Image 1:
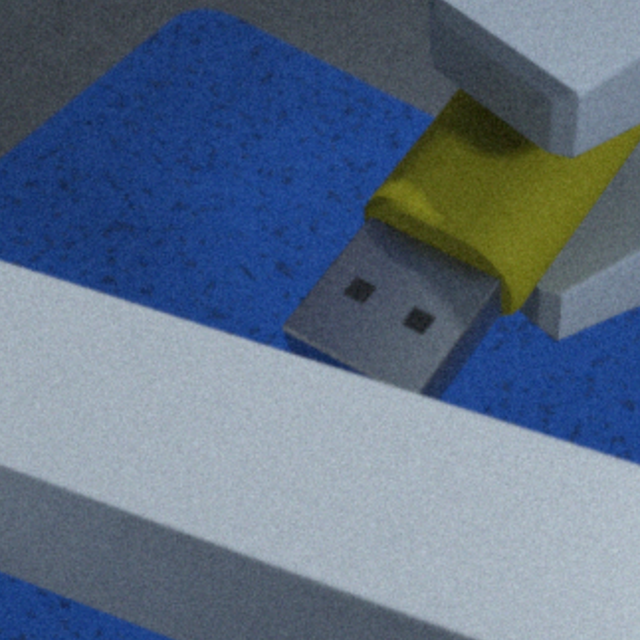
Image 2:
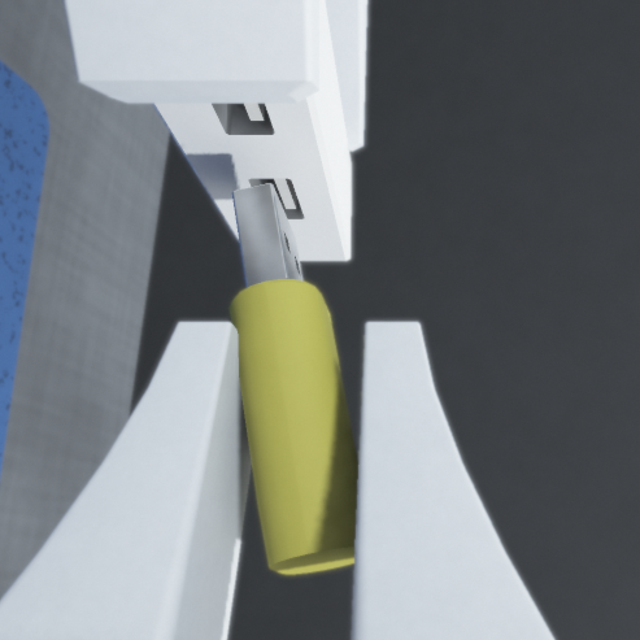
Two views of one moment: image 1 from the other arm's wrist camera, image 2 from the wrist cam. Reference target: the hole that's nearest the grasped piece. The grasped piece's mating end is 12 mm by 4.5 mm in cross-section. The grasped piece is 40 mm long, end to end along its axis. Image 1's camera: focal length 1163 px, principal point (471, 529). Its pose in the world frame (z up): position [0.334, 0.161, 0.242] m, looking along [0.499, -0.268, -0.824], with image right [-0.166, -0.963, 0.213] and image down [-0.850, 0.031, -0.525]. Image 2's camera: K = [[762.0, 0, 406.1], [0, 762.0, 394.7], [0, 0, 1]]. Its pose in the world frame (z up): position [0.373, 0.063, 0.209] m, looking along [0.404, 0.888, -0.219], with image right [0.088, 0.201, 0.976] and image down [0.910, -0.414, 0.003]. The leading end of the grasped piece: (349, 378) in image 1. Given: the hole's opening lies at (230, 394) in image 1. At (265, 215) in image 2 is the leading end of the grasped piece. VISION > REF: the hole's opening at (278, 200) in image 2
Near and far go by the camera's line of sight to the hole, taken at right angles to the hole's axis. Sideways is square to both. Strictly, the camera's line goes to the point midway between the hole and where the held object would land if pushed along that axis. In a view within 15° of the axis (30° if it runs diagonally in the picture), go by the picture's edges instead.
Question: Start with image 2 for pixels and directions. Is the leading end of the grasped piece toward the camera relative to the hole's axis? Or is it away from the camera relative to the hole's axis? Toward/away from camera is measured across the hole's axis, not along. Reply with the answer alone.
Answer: Toward

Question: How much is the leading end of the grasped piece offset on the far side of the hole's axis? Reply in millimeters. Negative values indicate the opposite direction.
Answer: -7.2

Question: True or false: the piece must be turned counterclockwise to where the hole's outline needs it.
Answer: False

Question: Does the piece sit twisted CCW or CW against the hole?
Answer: It sits twisted 3.3° CCW.

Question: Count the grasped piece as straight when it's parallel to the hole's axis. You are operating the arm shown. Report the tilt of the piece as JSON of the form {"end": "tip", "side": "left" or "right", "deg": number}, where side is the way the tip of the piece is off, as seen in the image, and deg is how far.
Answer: {"end": "tip", "side": "left", "deg": 9.6}

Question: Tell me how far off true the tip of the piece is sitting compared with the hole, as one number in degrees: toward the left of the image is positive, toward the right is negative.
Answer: 9.6°

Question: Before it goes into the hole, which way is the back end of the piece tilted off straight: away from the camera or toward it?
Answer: The back end is tilted 12.0° toward the camera.

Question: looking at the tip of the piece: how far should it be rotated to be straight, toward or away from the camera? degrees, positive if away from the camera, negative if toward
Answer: -12.0°

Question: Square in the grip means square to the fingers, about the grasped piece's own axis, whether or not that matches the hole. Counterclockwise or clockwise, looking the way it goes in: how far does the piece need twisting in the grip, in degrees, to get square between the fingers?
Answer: clockwise, 4.3 degrees

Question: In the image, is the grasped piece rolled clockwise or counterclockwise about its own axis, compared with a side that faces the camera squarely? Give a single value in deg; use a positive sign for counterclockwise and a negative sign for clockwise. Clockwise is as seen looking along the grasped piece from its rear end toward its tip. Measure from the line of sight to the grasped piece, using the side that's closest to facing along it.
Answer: 9.1
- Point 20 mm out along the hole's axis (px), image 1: (351, 228)
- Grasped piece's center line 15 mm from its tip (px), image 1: (458, 236)
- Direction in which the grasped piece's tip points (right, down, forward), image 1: [-0.53, 0.79, -0.31]
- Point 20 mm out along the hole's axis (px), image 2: (273, 357)
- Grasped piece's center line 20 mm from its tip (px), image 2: (292, 376)
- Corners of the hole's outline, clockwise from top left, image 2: (247, 178), (290, 178), (305, 219), (266, 219)
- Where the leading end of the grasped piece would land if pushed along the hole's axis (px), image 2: (266, 174)
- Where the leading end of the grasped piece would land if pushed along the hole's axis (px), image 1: (319, 424)

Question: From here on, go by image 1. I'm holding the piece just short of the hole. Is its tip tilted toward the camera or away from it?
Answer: Away from the camera.

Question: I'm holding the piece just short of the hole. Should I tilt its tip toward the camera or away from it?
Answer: Toward the camera.
